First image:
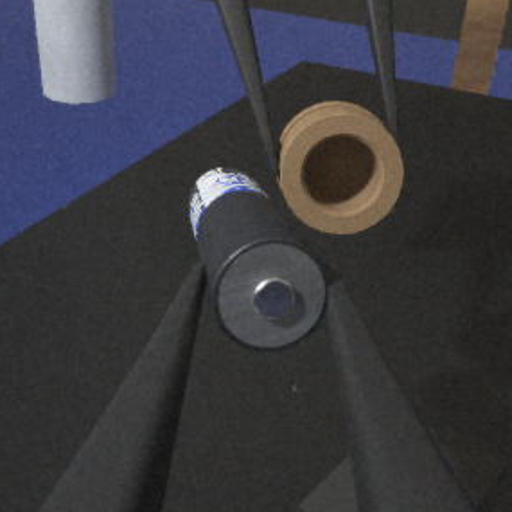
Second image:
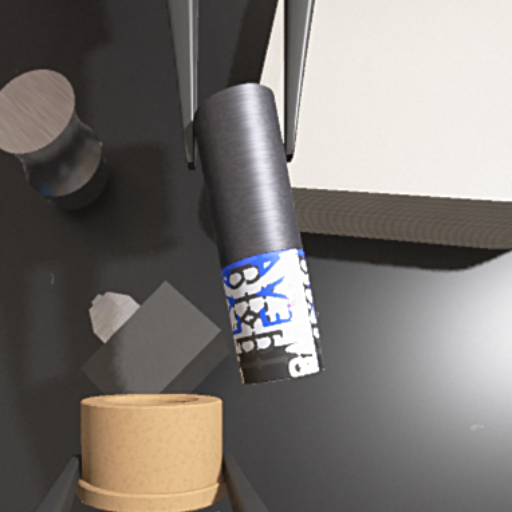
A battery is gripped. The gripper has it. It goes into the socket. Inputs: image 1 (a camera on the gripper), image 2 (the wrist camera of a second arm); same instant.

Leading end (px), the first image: (225, 203)
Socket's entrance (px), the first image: (342, 175)
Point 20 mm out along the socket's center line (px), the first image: (351, 191)
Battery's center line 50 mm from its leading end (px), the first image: (254, 260)
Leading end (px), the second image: (282, 377)
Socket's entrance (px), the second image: (151, 399)
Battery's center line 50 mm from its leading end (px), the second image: (247, 186)
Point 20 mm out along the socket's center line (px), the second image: (151, 321)
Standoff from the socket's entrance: 5.5 mm
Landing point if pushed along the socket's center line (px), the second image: (282, 398)
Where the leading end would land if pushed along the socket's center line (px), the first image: (227, 199)

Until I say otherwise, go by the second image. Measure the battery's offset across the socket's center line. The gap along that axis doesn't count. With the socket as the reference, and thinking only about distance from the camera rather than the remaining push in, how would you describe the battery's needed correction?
Closer to the camera

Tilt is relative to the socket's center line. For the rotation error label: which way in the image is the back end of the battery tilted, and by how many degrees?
Left, 11°

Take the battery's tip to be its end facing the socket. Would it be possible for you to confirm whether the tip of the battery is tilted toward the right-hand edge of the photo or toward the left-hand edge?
It is tilted toward the right-hand edge.
